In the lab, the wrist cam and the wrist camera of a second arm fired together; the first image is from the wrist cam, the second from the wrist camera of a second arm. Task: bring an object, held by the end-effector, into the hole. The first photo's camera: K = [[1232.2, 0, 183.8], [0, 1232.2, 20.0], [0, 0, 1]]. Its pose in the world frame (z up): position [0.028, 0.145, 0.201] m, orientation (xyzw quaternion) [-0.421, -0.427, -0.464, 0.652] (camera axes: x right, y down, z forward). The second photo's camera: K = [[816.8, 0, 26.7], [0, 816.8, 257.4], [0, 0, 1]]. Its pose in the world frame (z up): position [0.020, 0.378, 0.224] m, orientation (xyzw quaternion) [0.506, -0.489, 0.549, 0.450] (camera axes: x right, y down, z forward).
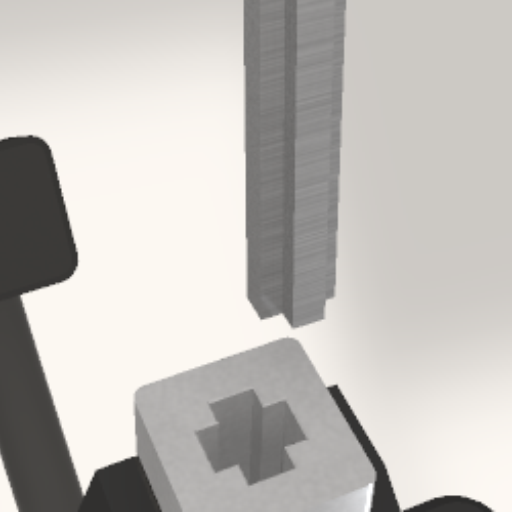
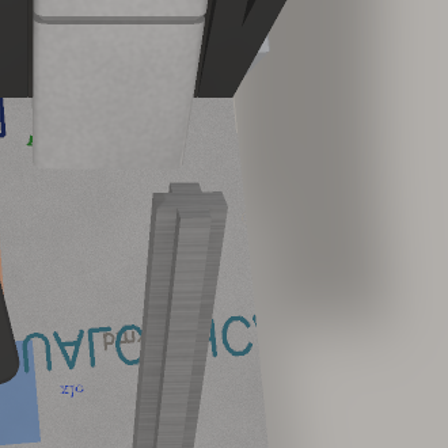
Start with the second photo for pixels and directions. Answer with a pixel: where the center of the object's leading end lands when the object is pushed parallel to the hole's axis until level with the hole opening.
[192, 180]
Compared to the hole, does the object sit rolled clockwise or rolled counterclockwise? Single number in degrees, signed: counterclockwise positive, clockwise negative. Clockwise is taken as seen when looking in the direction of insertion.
-1
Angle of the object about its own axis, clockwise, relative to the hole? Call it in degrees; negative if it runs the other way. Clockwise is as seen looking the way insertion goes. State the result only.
1
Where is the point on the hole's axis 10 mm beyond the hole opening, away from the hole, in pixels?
[99, 187]
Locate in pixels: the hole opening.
[103, 127]
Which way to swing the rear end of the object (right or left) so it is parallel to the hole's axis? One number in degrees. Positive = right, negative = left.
-2
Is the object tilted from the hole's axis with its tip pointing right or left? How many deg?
Left, 2°
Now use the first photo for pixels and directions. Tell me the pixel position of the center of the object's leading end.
[290, 297]
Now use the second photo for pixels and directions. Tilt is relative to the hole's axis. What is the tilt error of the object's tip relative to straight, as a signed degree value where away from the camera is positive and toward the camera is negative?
+6°
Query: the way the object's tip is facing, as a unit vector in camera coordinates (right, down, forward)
[-0.02, -0.82, -0.57]
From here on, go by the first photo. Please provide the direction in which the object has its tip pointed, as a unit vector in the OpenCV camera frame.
[0.03, 0.86, 0.51]
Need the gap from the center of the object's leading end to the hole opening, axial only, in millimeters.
2.9 mm
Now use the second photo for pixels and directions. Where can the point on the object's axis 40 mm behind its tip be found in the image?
[165, 423]
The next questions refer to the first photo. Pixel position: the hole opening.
[251, 433]
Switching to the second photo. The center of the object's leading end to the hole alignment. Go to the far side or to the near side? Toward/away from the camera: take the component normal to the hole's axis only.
Far side
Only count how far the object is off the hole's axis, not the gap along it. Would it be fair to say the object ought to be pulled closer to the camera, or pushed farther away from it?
pushed
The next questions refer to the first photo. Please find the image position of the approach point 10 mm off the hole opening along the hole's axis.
[253, 372]
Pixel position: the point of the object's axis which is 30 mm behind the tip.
[293, 68]
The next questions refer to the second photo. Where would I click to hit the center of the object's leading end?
[189, 199]
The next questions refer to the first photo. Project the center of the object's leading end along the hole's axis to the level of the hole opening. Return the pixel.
[289, 314]
